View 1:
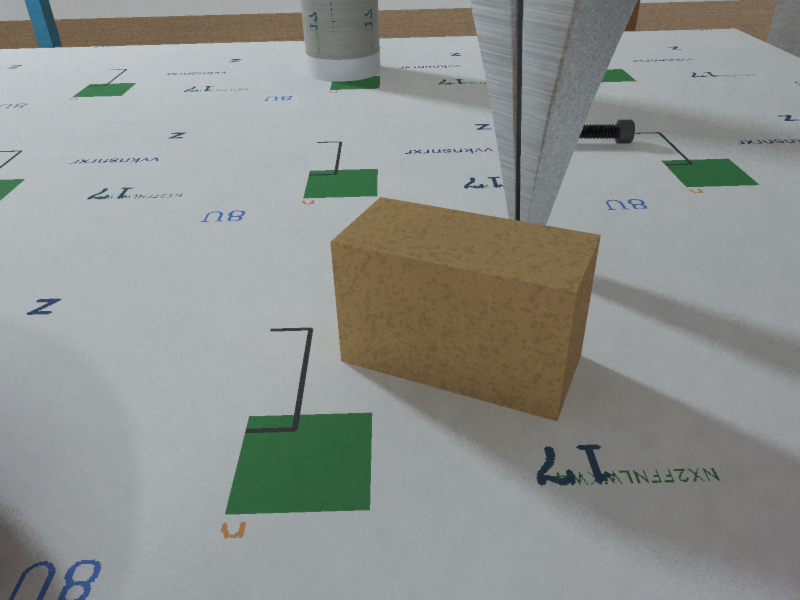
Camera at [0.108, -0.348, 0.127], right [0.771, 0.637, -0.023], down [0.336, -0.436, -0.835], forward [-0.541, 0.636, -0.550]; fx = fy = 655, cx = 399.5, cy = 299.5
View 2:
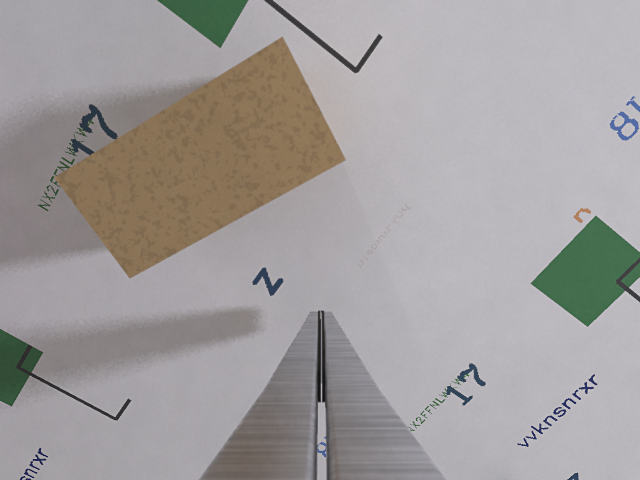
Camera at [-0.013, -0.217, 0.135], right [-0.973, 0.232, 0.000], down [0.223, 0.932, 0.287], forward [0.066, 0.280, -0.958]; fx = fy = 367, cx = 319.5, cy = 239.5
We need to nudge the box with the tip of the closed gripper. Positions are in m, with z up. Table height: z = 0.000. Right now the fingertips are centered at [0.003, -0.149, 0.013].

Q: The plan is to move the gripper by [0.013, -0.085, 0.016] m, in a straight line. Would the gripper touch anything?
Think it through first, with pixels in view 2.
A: Path of the gripper's tip: [321, 323] to [200, 90]
Height above the table: 0.013 m to 0.030 m
After 0.043 m, a finger hits the box at [231, 221].
Answer: Yes

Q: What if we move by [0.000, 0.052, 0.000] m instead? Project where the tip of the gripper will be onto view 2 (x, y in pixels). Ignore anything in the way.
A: [350, 433]
